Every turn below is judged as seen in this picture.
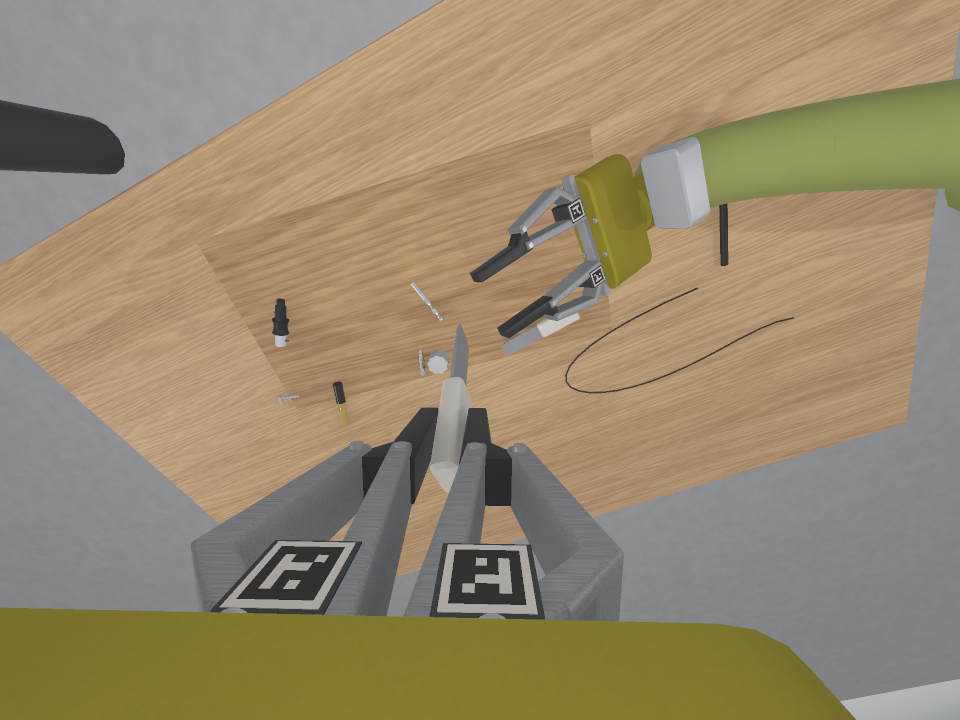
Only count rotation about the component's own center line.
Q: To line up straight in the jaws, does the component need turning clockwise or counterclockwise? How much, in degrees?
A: clockwise, 16°
